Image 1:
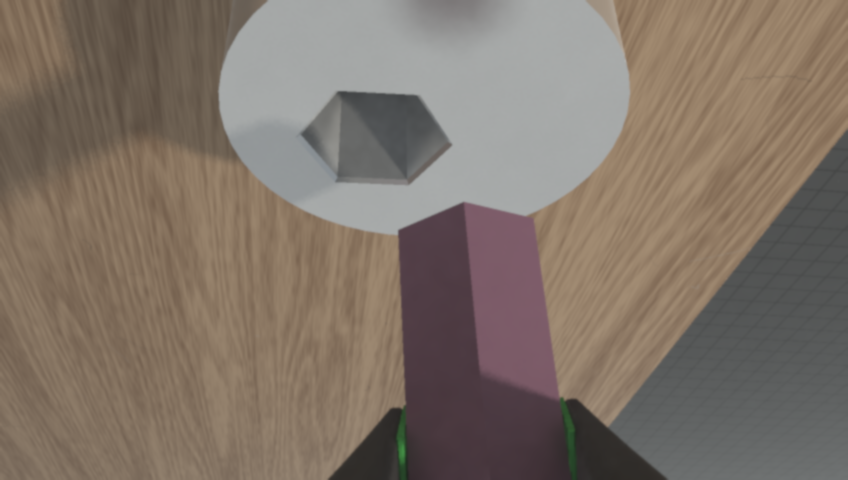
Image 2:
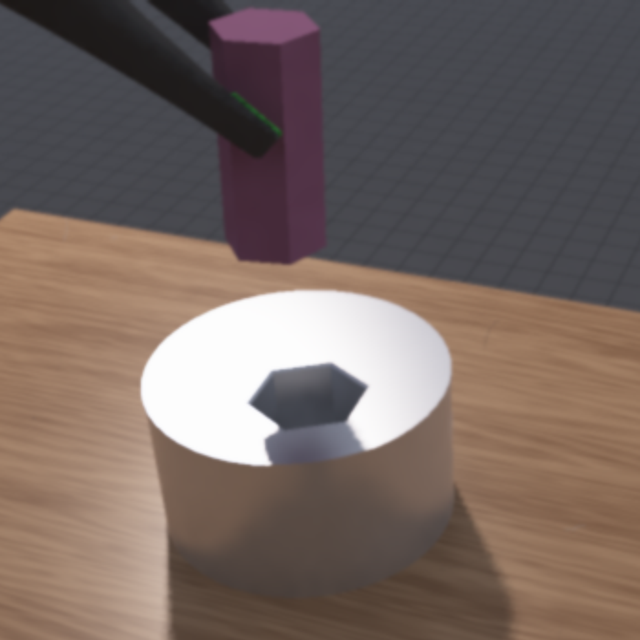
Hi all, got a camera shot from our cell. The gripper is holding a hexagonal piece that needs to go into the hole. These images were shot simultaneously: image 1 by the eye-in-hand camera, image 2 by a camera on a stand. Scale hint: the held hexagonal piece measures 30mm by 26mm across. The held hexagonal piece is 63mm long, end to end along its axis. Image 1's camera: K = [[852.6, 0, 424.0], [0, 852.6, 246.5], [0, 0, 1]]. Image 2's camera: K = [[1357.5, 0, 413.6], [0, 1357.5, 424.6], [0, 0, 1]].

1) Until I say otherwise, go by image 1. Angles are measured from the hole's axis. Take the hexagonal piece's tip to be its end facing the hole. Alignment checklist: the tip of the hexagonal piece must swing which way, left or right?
right
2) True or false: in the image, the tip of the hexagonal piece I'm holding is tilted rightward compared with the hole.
False
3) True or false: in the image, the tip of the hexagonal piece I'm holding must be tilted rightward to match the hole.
True
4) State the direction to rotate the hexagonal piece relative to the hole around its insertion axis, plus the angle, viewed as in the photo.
counterclockwise, 20.1°
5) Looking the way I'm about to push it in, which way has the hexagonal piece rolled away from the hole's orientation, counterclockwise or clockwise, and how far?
Clockwise, 20.1°.
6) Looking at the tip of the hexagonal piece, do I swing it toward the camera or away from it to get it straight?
Away
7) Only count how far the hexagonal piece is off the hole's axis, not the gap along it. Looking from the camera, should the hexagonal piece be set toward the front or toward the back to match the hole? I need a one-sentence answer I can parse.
It should be set toward the back.
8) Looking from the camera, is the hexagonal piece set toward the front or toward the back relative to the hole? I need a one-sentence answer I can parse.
It is set toward the front.
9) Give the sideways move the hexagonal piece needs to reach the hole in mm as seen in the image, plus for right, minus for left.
-20 mm
